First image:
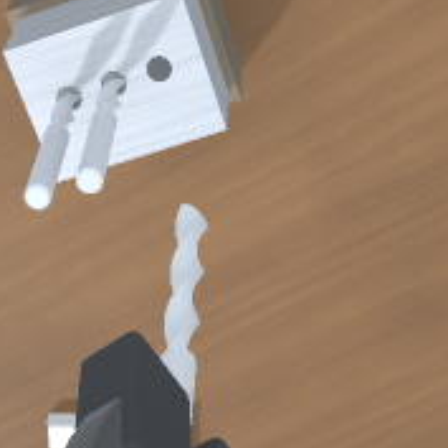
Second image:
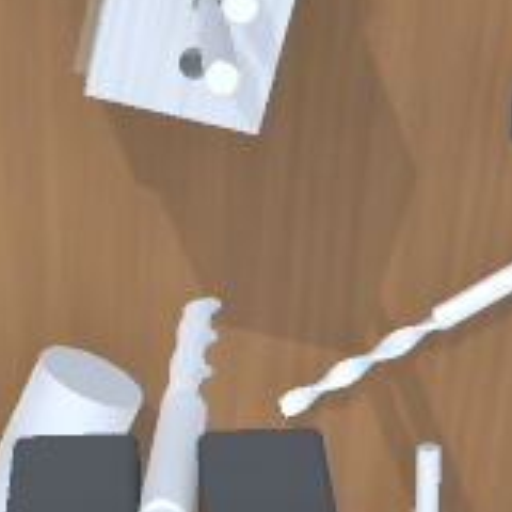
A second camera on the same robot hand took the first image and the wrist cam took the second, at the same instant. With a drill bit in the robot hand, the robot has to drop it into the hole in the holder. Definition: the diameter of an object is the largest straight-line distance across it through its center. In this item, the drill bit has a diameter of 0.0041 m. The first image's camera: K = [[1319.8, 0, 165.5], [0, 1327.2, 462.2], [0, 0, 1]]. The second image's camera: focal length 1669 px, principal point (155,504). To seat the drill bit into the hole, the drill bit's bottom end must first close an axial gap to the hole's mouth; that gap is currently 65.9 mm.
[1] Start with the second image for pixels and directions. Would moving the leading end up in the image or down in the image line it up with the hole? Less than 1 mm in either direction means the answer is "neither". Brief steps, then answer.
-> Leading end at (202,307), hole at (194,63)
Gap along the axis ≈ 65.9 mm
Pushed straight in, it lands at (187,130)
Its miss has a component of 66.9 px down in the image
Scale that way ≈ 7.23 px/mm
Offset = 66.9 / 7.23 = 9.3 mm
=> up
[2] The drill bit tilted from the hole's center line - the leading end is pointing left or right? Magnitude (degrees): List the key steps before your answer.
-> Leading end at (202,307)
30 mm back along its center line: (183,410)
If it were straight, that would be at (213,433)
The difference has a component of 29.8 px left
At about 11.33 px/mm, that's 29.8 / 11.33 = 2.6 mm
Its tail end leans asin(2.6 / 30) = 5° that way, so its leading end points right
=> 5° right
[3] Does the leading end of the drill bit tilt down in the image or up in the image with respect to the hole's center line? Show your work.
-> Leading end at (202,307)
30 mm back along its center line: (183,410)
If it were straight, that would be at (213,433)
The difference has a component of 22.5 px up in the image
At about 10.22 px/mm, that's 22.5 / 10.22 = 2.2 mm
Its tail end leans asin(2.2 / 30) = 4° that way, so its leading end points down in the image
=> down
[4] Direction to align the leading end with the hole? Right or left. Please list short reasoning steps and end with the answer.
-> Leading end at (202,307), hole at (194,63)
Gap along the axis ≈ 65.9 mm
Pushed straight in, it lands at (187,130)
Its miss has a component of 6.5 px left
Scale that way ≈ 7.26 px/mm
Offset = 6.5 / 7.26 = 0.9 mm
=> right
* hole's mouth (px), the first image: (159,69)
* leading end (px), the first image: (193,214)
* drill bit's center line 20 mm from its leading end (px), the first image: (183,307)
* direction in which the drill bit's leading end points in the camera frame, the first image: [0.07, -0.67, 0.74]
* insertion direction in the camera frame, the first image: [0.06, -0.58, 0.81]
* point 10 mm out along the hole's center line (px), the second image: (196,81)
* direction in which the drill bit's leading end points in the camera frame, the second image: [0.08, -0.41, 0.91]
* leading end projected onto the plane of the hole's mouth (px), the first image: (208,44)
